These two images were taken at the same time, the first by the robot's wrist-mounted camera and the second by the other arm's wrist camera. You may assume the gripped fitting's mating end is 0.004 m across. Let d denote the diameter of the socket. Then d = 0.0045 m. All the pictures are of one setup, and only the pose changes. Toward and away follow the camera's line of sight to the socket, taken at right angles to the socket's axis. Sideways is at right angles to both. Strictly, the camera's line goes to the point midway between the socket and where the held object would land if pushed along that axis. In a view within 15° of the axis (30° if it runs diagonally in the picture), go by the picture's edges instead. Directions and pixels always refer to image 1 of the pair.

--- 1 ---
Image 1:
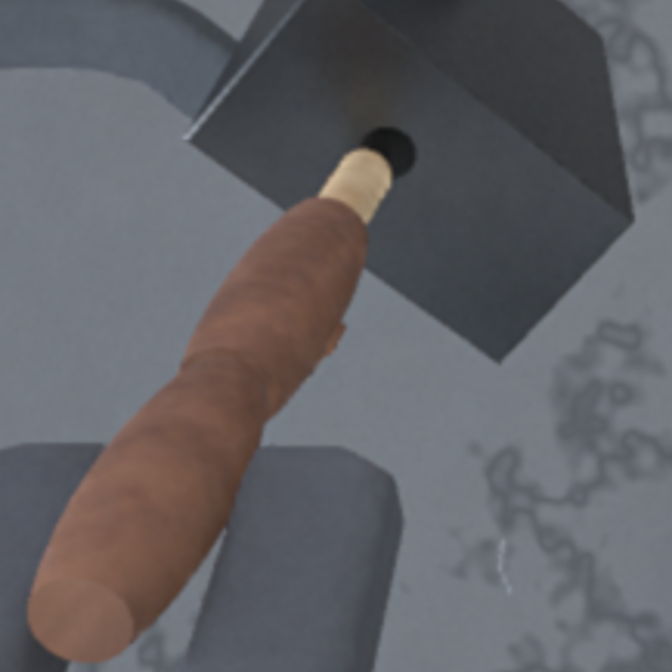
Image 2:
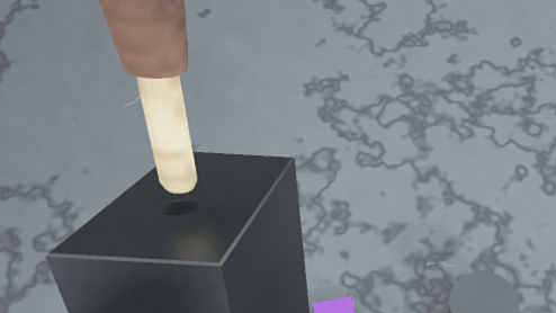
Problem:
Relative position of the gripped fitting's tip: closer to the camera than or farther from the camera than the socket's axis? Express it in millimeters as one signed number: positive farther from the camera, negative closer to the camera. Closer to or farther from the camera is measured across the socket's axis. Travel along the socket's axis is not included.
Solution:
0.7

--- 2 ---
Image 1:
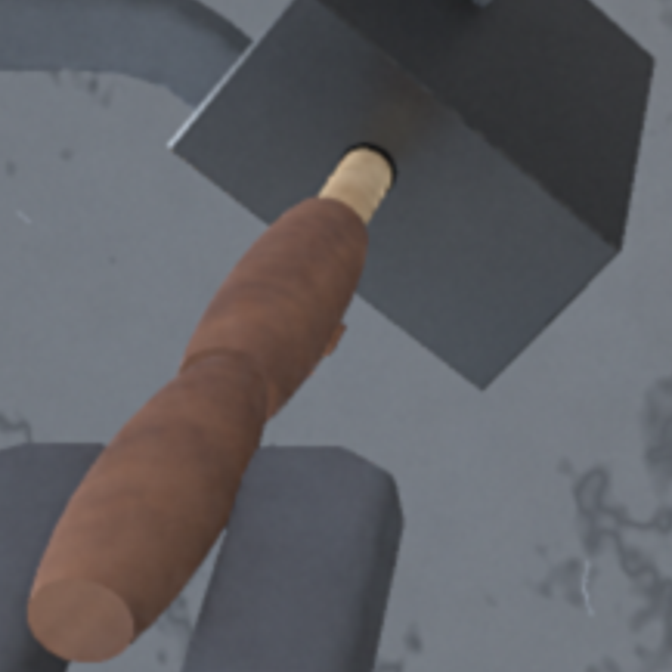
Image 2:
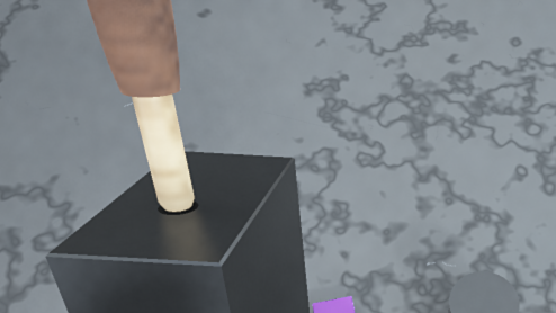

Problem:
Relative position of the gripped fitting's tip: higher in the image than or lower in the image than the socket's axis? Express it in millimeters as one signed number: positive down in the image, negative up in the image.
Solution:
0.0

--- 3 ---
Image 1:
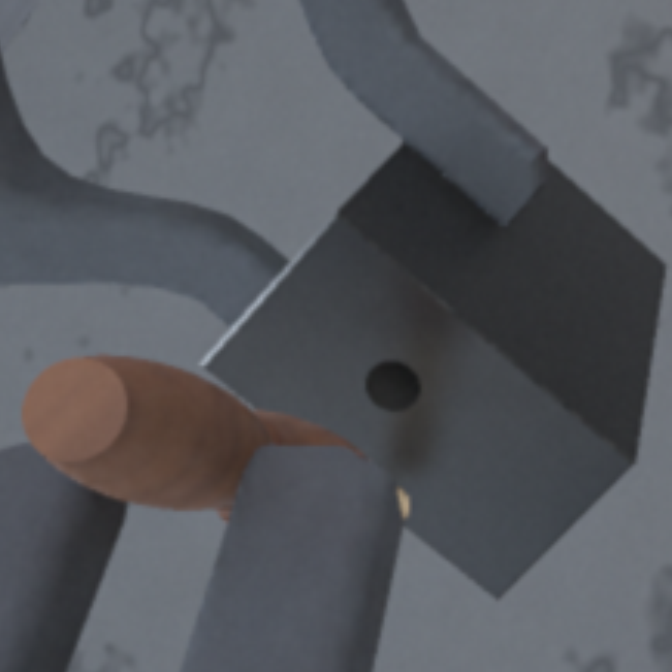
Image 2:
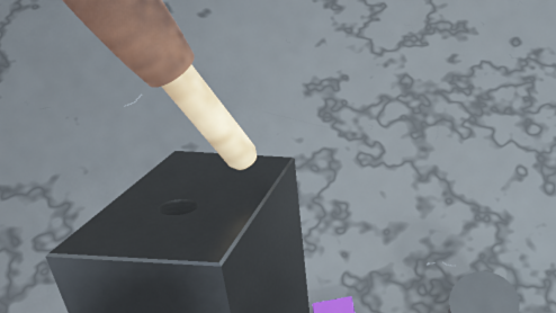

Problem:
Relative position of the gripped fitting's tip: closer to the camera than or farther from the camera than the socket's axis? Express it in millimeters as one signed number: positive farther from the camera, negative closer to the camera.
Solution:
8.1
